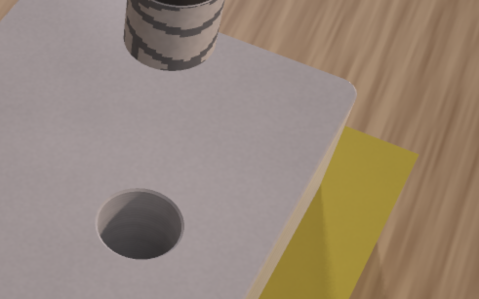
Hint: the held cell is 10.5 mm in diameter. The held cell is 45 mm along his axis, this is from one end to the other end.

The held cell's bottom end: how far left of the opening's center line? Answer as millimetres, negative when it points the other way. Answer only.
-0.3
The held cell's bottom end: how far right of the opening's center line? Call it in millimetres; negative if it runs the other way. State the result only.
0.3
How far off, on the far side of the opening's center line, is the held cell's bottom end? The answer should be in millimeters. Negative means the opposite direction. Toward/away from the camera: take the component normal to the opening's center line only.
0.9
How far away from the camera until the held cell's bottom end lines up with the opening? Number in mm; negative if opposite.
-0.9
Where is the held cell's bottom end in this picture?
(169, 40)
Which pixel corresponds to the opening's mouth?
(139, 223)
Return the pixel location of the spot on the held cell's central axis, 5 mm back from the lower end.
(174, 5)
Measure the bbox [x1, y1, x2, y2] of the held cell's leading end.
[125, 10, 213, 72]
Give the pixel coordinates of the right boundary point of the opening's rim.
(181, 229)
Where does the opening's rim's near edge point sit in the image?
(134, 257)
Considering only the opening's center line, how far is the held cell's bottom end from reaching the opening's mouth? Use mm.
34.7 mm
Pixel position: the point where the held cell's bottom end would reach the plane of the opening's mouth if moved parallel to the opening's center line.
(142, 218)
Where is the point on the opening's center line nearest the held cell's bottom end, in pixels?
(165, 45)
